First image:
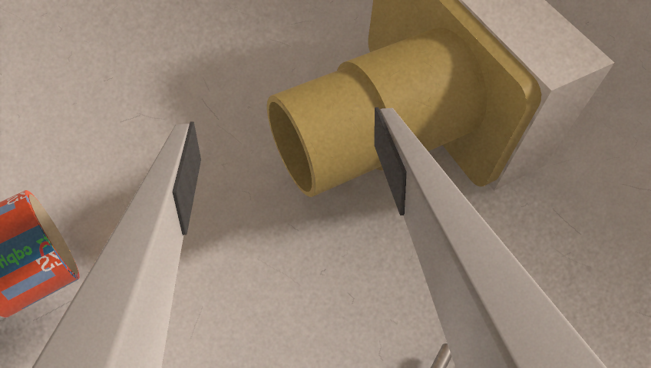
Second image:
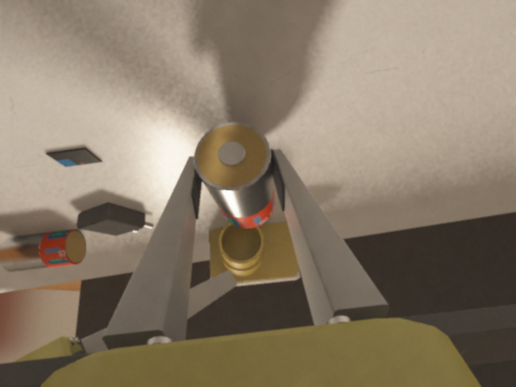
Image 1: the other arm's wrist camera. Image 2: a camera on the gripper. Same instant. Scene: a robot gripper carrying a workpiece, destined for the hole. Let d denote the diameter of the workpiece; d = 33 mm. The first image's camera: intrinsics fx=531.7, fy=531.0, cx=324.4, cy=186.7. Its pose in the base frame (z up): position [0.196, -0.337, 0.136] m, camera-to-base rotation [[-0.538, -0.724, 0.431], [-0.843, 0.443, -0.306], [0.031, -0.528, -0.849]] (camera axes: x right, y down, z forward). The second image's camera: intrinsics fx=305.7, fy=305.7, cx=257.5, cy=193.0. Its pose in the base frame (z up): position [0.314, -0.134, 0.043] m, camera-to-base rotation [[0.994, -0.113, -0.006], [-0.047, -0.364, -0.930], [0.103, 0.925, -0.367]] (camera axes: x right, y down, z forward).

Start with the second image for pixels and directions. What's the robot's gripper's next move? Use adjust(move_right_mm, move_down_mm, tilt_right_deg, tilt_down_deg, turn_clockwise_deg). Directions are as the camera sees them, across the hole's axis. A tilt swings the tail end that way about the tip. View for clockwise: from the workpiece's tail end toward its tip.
adjust(-5.8, 5.1, 6, -1, 0)
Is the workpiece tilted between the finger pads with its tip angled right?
Yes
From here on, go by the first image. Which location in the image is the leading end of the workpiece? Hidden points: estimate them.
(54, 234)
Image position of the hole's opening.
(289, 147)
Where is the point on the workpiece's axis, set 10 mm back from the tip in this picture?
(23, 250)
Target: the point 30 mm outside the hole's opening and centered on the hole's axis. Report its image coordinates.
(209, 180)
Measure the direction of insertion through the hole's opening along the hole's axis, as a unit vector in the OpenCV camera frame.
[0.88, -0.39, 0.27]
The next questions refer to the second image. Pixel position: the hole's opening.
(241, 240)
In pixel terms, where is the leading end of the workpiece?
(247, 202)
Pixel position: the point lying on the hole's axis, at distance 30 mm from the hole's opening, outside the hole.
(240, 231)
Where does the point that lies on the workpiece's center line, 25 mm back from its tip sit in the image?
(242, 186)
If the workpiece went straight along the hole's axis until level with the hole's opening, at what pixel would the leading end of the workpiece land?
(248, 235)
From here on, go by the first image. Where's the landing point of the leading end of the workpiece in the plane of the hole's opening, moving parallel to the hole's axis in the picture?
(282, 142)
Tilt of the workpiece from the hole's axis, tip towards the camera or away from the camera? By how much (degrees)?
4° away
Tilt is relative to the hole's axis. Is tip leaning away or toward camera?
away
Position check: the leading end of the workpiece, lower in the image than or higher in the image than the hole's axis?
Higher
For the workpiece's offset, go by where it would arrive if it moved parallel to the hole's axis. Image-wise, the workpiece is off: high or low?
High
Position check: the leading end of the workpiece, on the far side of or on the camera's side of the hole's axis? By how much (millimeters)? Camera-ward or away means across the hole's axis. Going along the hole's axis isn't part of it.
7.2 mm to the far side
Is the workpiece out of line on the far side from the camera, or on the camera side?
On the far side from the camera, 7.2 mm.
